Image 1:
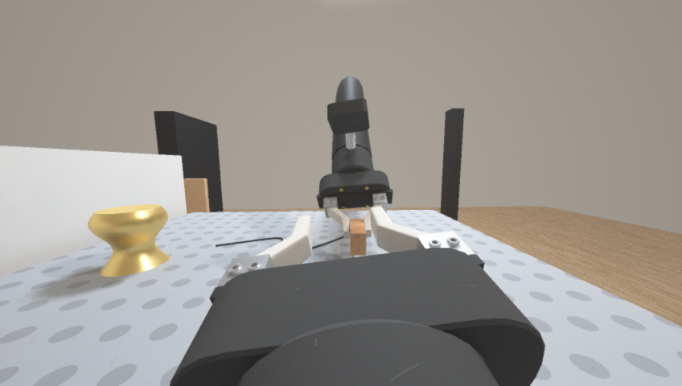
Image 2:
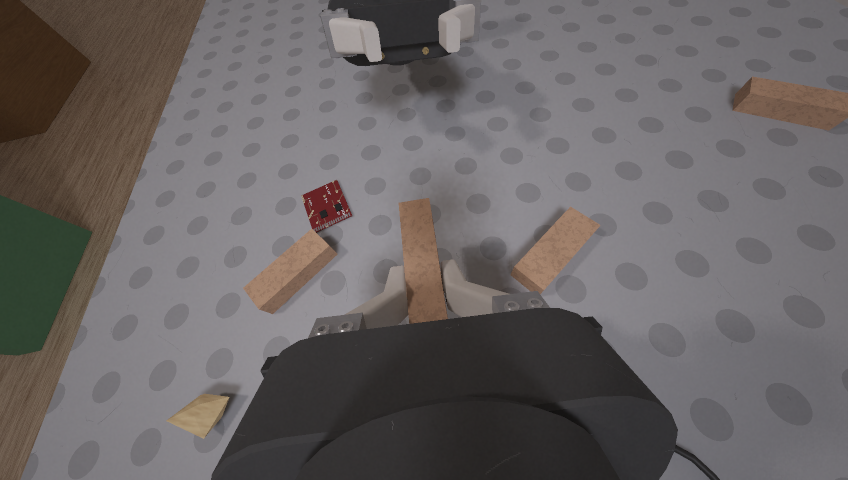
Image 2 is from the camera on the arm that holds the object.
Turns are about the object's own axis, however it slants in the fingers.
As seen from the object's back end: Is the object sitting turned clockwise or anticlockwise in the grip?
anticlockwise
